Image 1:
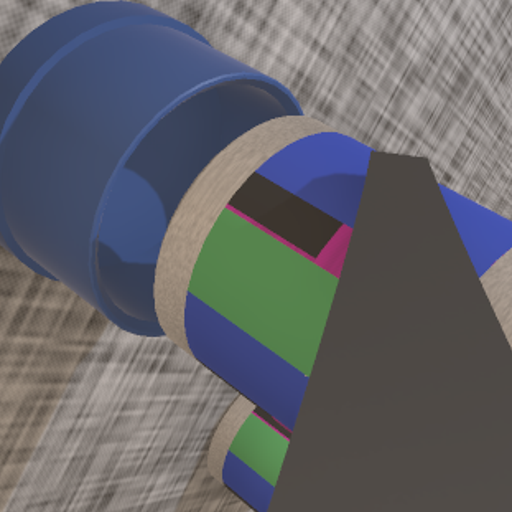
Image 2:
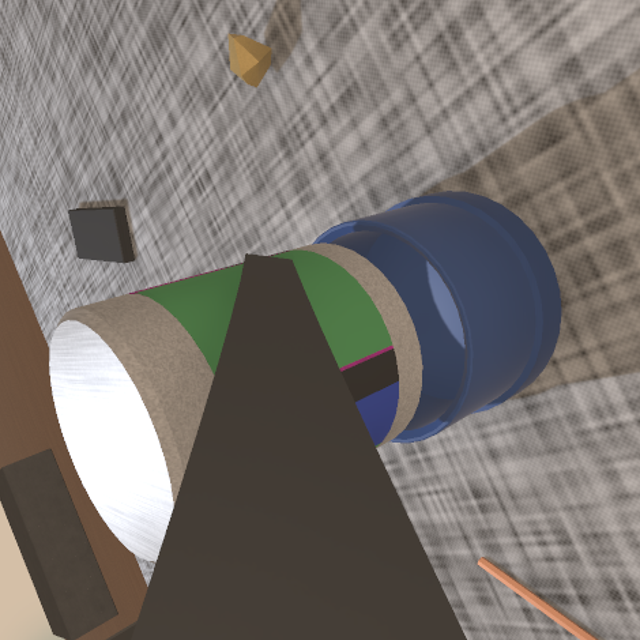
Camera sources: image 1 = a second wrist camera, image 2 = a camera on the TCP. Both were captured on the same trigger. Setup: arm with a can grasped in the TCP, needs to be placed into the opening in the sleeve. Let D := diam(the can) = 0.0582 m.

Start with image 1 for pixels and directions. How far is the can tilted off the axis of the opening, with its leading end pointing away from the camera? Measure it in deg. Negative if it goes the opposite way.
0
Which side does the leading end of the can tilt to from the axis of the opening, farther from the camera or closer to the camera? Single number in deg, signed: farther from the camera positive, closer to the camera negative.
0
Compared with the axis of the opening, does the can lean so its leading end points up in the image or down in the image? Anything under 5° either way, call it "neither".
neither
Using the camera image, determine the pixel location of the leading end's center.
[252, 234]
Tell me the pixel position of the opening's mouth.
[214, 212]
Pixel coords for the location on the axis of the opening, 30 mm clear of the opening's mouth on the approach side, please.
[311, 275]
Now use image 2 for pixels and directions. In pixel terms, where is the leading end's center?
[339, 345]
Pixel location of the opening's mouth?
[369, 335]
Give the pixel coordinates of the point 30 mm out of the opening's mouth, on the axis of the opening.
[292, 367]
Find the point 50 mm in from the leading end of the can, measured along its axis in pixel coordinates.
[191, 406]
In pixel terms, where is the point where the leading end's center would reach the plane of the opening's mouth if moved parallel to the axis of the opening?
[367, 334]
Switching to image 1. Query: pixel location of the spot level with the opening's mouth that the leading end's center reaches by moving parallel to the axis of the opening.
[216, 212]
